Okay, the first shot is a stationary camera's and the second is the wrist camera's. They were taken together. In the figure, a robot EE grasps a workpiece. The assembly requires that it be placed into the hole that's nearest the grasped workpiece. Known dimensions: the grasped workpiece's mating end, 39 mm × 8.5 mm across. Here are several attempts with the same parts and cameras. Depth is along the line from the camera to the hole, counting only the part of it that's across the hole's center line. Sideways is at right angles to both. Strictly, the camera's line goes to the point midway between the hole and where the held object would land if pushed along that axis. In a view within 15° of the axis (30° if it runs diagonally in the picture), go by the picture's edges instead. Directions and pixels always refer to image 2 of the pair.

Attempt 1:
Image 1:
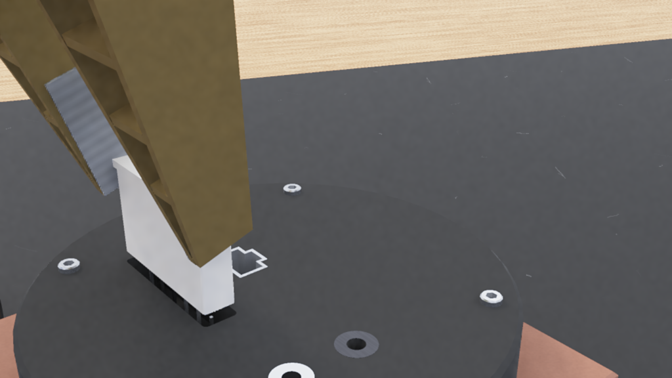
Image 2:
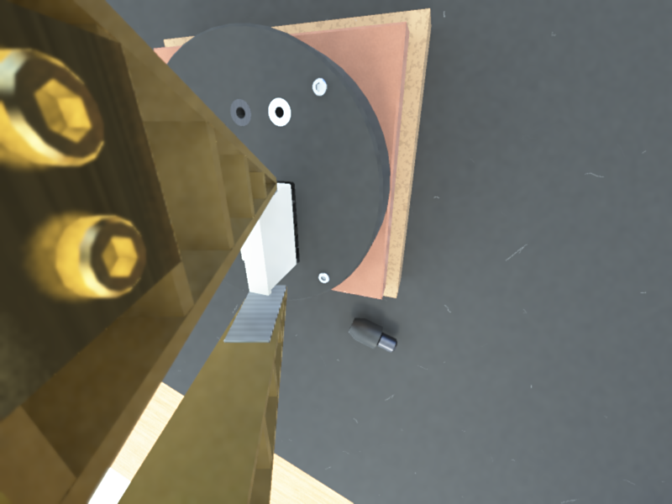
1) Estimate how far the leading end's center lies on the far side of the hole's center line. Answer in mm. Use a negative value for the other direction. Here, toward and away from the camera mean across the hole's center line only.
0
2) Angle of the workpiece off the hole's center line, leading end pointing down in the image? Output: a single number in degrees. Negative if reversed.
0
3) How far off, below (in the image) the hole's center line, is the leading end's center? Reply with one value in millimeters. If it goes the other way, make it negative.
0
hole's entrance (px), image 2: [288, 224]
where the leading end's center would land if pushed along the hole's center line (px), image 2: [288, 224]

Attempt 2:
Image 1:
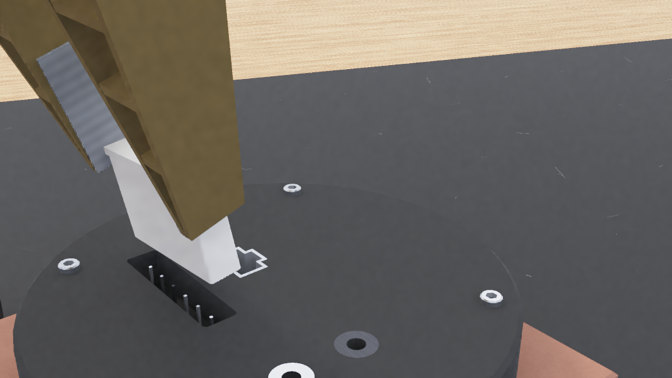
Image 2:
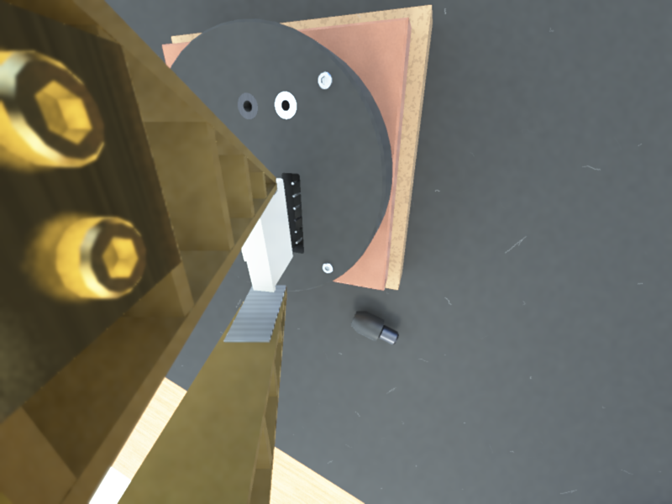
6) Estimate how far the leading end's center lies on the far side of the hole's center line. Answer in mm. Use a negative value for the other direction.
2
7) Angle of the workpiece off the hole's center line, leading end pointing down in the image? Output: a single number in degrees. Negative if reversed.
-9
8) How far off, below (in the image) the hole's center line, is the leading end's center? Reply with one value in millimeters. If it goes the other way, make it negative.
-1
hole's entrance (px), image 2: [293, 215]
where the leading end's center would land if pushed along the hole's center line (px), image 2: [288, 215]

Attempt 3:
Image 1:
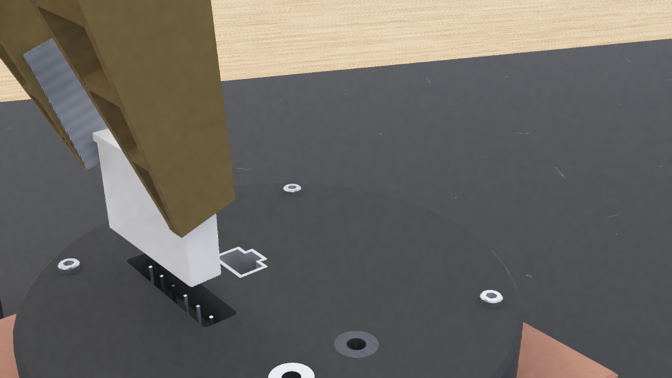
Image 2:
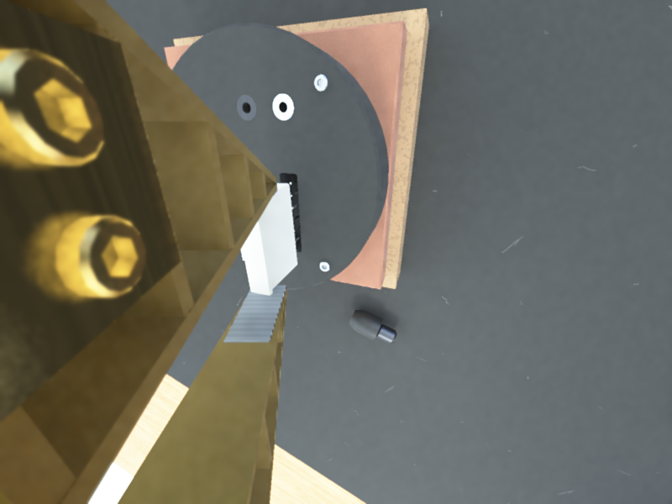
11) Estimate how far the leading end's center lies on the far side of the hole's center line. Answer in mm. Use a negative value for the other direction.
-1
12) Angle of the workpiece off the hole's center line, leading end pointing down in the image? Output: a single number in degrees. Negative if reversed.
0
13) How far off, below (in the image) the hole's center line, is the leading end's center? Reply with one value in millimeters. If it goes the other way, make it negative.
3
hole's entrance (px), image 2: [291, 214]
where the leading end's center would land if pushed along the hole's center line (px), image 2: [295, 219]

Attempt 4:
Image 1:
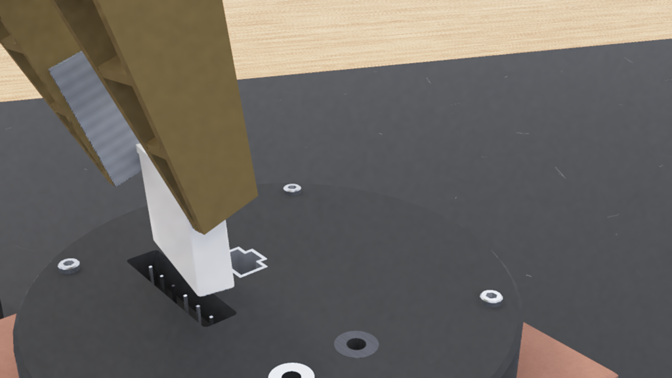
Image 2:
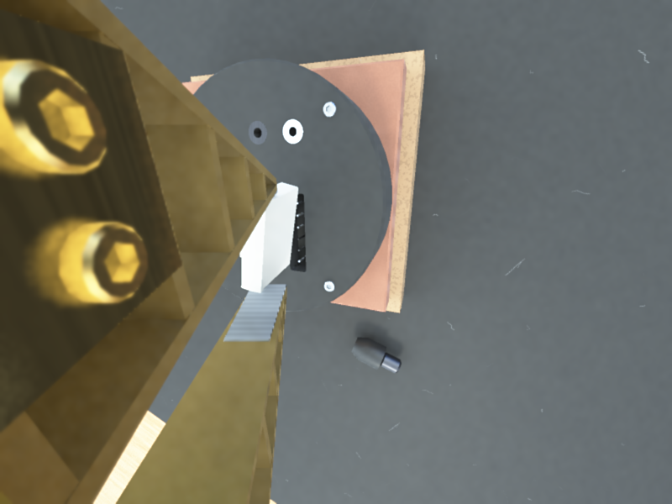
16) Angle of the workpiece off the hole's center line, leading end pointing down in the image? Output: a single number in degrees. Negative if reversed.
-7
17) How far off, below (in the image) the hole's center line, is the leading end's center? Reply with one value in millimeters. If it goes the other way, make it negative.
-6
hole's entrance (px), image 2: [296, 234]
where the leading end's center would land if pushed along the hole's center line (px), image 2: [294, 222]

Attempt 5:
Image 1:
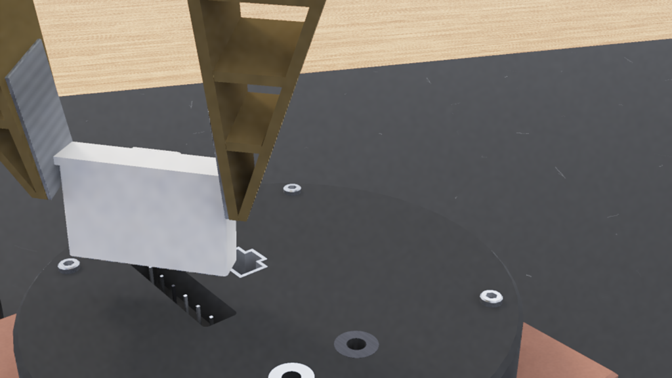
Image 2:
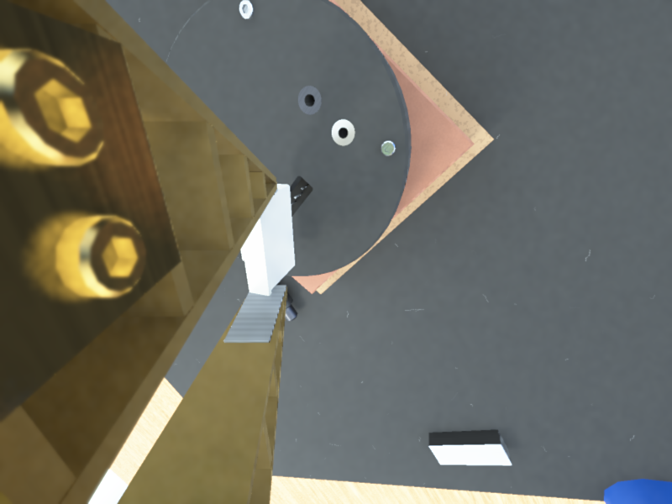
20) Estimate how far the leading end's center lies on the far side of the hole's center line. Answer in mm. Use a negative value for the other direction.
-2
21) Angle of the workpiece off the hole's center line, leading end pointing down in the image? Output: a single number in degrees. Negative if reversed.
2
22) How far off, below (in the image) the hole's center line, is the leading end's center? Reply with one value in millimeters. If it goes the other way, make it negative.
6
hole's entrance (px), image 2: [284, 211]
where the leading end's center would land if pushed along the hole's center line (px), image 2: [293, 219]
